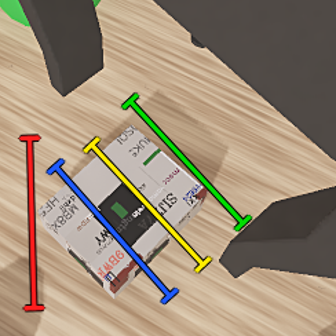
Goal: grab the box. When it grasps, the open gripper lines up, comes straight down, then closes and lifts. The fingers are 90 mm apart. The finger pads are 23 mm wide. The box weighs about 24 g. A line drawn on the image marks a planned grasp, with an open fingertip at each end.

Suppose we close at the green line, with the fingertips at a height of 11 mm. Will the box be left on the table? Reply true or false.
true
